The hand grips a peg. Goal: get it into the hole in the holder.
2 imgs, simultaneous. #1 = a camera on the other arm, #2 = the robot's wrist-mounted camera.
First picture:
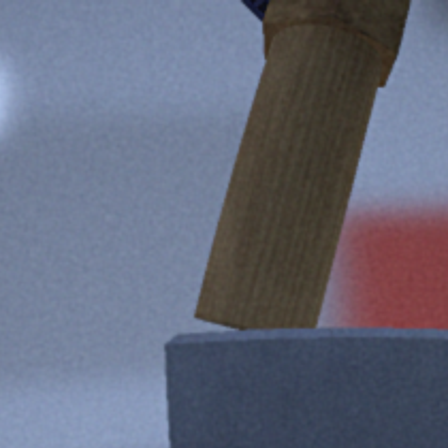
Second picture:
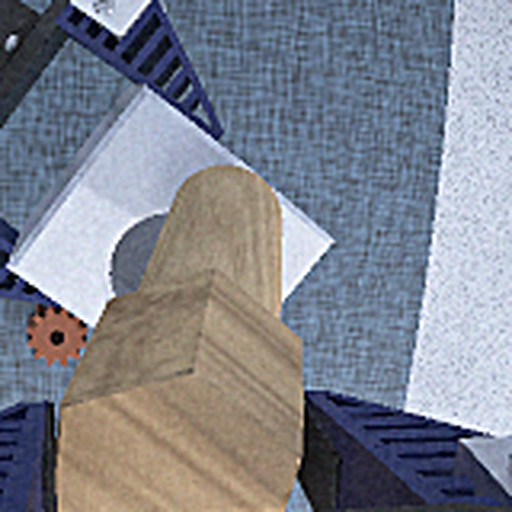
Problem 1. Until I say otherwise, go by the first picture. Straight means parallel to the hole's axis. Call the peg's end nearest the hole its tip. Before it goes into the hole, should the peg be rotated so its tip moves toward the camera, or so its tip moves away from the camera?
It should be rotated so its tip moves toward the camera.

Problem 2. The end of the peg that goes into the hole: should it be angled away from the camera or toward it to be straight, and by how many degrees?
Toward the camera, 3°

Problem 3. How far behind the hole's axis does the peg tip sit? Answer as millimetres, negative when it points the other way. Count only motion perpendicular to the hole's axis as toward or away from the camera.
0.1
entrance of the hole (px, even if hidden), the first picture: (343, 346)
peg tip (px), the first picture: (252, 331)
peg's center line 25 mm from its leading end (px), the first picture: (280, 222)
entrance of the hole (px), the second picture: (170, 273)
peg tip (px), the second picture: (226, 217)
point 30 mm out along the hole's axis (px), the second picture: (185, 307)
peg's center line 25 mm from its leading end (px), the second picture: (218, 257)
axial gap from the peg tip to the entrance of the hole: 3.9 mm
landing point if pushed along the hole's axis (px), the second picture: (223, 215)
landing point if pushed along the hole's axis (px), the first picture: (253, 348)
